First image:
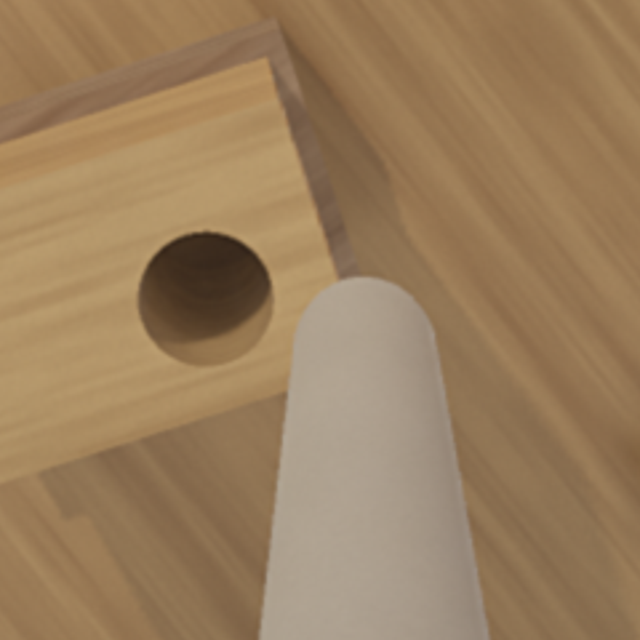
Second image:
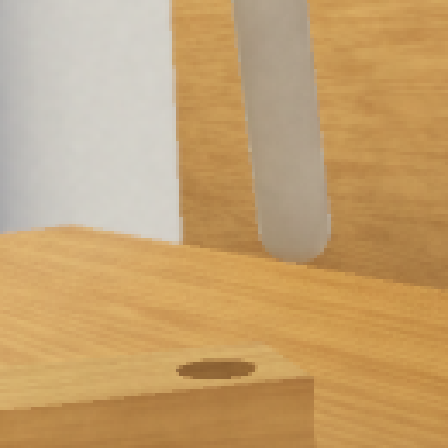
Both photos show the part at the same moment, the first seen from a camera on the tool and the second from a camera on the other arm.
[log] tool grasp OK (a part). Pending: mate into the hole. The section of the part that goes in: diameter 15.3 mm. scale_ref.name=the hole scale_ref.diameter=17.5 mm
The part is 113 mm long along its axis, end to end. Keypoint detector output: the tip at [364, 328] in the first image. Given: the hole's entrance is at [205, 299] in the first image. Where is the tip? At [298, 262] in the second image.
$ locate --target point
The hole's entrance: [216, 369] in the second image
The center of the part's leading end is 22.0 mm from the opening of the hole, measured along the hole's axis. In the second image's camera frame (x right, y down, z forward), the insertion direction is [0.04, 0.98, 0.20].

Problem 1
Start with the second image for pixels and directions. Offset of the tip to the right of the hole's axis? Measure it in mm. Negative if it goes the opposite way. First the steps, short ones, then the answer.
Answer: Tip at [298, 262], hole at [216, 369]
Gap along the axis ≈ 22.0 mm
Pushed straight in, it lands at [301, 363]
Its miss has a component of 85.0 px to the right
Scale that way ≈ 4.67 px/mm
Offset = 85.0 / 4.67 = 18.2 mm
Final answer: 18.2
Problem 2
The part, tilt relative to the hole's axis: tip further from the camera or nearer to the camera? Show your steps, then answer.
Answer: If it were straight, the part would be seen about 80° from end-on
It's seen about 79° from end-on
Its back end leans 80 - 79 = 1° nearer to the camera, so its tip points further from the camera
Final answer: Further
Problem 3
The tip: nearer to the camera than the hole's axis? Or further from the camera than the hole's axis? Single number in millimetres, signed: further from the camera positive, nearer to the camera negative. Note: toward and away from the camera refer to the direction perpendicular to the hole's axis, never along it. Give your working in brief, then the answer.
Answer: The second image: tip at [298, 262], hole at [216, 369]
The first image: tip at [364, 328], hole at [205, 299]
Let g be the gap along the axis, d the offset away from the second image's camera, and s the offset to the right in the second image
s ≈ 18.2 mm
In the second image it looks 21.8 mm out along the axis: 0.97 g + 0.24 d - 0.01 s = 21.8
In the first image it looks 2.1 mm out along the axis: 0.26 g - 0.96 d - 0.08 s = 2.1
Solving: g = 22.1 mm, d = 2.3 mm
Final answer: 2.3
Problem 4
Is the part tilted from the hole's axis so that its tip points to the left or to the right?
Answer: Right
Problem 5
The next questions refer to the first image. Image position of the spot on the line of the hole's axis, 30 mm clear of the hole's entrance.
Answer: [201, 373]
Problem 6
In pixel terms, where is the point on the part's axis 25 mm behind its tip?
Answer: [366, 410]
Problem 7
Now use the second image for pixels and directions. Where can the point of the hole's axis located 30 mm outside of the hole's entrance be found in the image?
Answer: [210, 230]
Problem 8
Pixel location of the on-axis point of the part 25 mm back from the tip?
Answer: [285, 145]
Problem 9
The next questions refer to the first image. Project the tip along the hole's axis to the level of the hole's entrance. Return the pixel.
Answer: [348, 278]
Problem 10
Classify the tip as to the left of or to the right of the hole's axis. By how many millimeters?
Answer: 18.2 mm right
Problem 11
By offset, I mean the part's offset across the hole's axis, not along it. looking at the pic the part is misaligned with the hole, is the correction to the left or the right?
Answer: to the left
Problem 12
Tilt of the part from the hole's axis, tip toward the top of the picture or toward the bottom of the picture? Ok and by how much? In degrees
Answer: 2° up
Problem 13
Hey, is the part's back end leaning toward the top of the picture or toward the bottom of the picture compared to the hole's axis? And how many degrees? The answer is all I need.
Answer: 2° down
